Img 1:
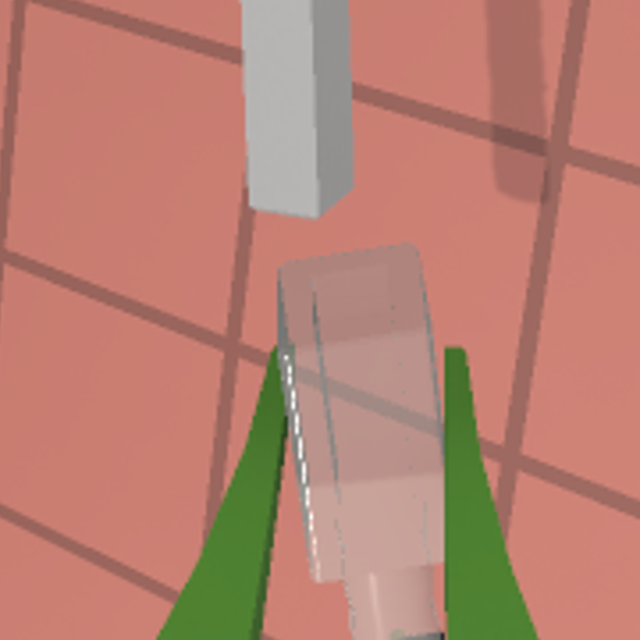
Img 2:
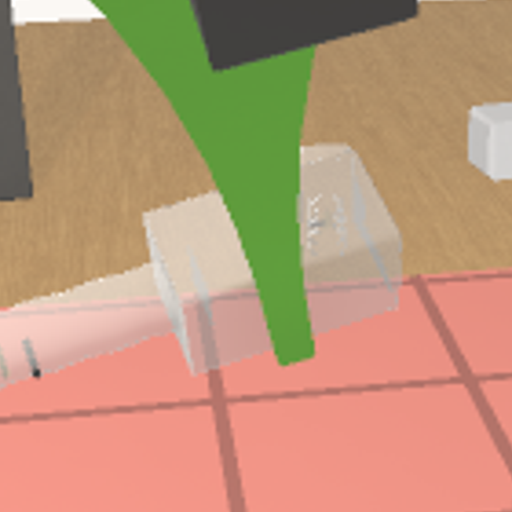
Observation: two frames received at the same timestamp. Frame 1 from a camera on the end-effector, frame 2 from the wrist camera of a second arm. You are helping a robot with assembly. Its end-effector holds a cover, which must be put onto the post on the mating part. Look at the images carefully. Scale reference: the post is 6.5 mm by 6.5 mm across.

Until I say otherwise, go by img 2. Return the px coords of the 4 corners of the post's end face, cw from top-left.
(469, 112), (489, 126), (488, 175), (468, 160)

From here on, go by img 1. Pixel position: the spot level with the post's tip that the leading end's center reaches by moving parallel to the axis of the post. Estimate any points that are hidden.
(347, 167)

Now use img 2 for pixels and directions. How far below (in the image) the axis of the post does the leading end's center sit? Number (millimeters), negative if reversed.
7.7

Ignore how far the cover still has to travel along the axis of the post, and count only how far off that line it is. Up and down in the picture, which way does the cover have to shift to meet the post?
Up

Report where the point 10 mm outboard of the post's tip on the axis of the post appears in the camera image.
(392, 154)

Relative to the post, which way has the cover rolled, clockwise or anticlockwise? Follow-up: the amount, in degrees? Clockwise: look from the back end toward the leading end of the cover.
clockwise, 29 degrees

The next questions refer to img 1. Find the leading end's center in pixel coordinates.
(351, 293)

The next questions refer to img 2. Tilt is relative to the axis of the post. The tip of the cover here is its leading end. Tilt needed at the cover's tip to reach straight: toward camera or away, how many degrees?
Away, 3°

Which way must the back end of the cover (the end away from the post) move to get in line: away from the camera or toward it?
Toward it

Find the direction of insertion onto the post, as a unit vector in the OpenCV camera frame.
[0.95, -0.15, 0.27]

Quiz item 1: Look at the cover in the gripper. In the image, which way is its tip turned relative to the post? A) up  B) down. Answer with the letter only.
A

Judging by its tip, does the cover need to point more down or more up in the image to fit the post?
down

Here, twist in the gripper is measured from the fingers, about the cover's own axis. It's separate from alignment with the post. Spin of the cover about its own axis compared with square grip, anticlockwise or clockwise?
clockwise

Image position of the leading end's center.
(377, 228)

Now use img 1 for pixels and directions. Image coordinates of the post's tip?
(302, 202)

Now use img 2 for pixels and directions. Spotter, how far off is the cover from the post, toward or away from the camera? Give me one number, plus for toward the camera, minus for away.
-3.0 mm

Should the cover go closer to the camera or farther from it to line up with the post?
Closer

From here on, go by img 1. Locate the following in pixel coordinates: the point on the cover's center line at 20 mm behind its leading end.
(375, 477)

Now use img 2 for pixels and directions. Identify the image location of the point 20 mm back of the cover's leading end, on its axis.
(204, 283)

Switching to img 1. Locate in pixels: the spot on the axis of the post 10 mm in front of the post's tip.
(306, 316)

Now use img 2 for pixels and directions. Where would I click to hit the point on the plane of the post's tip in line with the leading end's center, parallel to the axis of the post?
(476, 214)

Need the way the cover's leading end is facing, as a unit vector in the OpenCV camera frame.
[0.93, -0.31, 0.19]

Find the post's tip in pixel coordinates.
(478, 143)

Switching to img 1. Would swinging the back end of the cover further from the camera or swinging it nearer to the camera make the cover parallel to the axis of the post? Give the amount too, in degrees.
nearer, 9 degrees

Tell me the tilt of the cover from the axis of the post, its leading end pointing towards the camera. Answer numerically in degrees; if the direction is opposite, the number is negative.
9

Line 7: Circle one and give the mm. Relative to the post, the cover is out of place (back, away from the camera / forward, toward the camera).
Back, away from the camera, 7.3 mm

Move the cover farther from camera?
No
